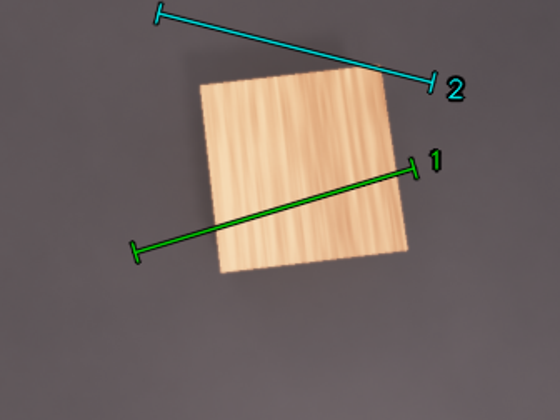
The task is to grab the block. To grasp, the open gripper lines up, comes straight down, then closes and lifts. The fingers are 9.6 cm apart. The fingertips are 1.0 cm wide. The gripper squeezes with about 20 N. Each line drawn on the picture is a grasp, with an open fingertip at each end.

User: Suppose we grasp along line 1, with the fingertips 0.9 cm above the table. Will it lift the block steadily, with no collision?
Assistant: Yes.
